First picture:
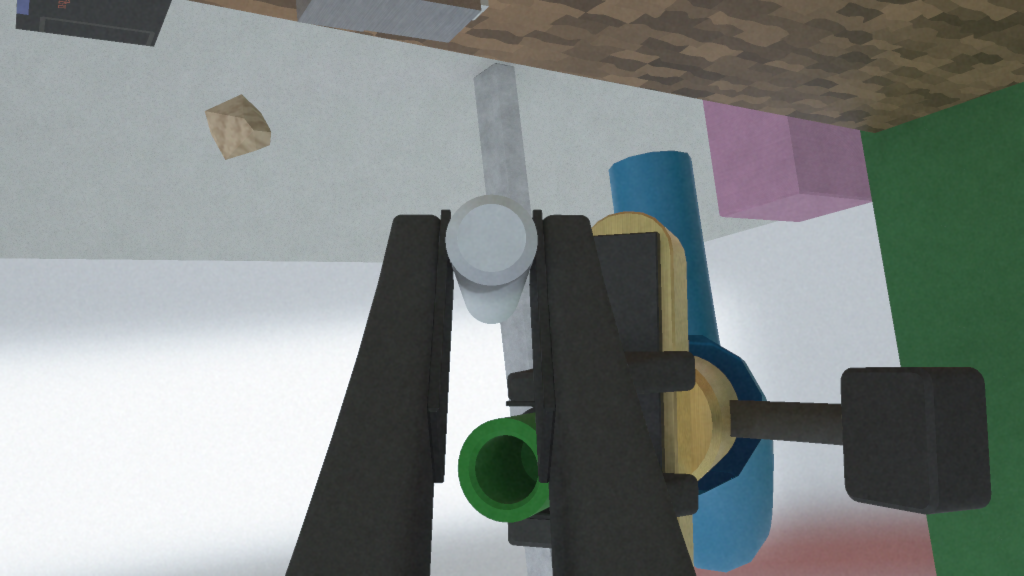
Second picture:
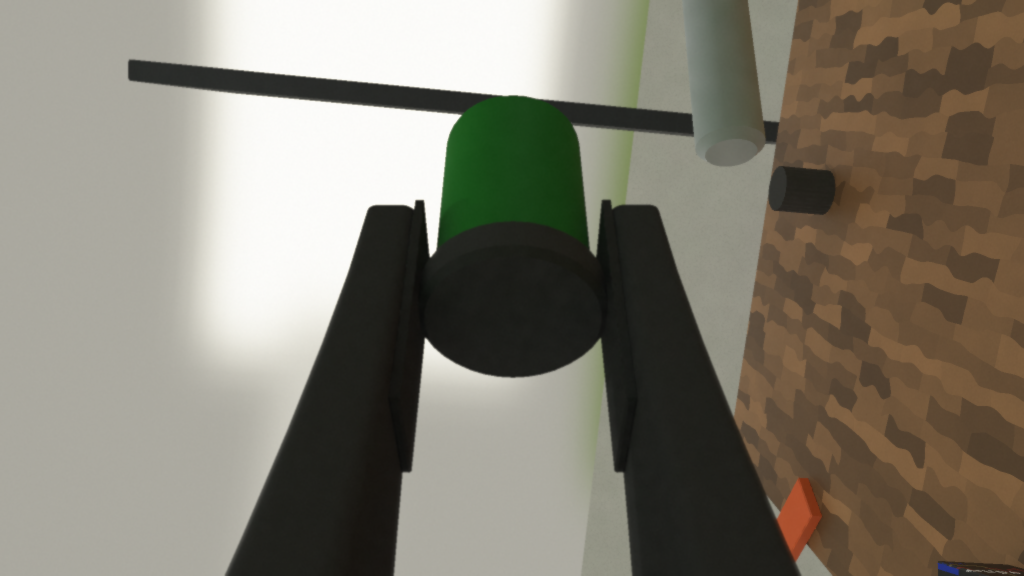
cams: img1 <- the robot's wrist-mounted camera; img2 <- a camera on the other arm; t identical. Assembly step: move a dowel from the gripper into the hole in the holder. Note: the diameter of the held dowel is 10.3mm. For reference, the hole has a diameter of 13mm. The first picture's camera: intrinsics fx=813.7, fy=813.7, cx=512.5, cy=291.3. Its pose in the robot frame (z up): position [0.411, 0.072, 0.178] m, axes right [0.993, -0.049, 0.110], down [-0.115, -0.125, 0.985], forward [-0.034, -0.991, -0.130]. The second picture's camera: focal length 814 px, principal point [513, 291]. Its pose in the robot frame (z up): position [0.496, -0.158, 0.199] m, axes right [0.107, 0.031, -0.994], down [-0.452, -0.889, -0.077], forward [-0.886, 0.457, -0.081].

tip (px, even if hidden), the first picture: [491, 297]
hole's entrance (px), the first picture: [504, 469]
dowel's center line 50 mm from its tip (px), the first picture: [491, 259]
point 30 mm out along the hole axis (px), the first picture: [434, 492]
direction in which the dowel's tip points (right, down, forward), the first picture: [-0.03, 0.11, 0.99]
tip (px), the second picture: [730, 153]
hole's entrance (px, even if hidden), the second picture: [513, 153]
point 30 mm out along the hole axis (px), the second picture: [513, 51]
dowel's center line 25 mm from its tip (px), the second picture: [716, 21]
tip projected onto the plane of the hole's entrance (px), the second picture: [734, 162]
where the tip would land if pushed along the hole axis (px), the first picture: [496, 298]
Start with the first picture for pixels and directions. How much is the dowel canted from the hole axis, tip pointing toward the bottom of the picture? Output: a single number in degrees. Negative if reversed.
0
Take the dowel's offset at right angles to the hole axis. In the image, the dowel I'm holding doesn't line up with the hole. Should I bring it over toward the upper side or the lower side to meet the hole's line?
lower
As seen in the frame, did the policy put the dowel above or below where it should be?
Above
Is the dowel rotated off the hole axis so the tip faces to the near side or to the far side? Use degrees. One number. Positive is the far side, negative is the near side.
+22
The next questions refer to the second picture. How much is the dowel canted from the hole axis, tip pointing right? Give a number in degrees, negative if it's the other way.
-6
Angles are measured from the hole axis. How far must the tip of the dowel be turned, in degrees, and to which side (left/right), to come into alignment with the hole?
6 degrees, right
